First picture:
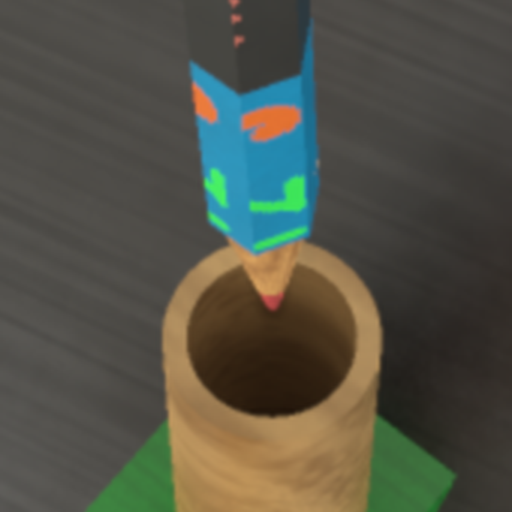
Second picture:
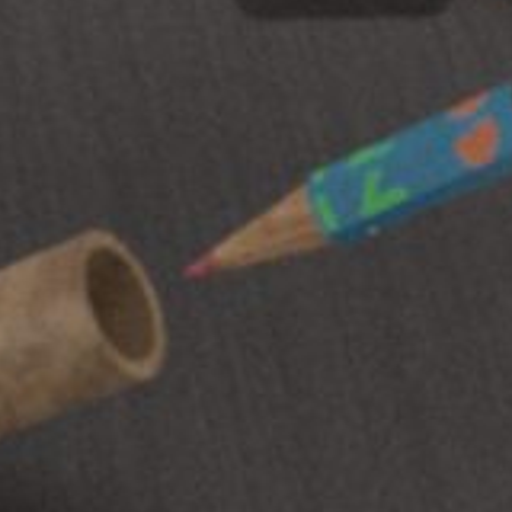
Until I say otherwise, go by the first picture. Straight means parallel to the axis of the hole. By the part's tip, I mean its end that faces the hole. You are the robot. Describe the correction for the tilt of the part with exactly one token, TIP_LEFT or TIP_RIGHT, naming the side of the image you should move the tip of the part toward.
TIP_LEFT

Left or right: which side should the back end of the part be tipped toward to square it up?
Right

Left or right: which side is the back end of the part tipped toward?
Left

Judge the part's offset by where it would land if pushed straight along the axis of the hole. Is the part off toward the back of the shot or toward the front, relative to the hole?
Toward the front

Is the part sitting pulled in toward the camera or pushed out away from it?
Pulled in toward the camera, 1.0 mm.
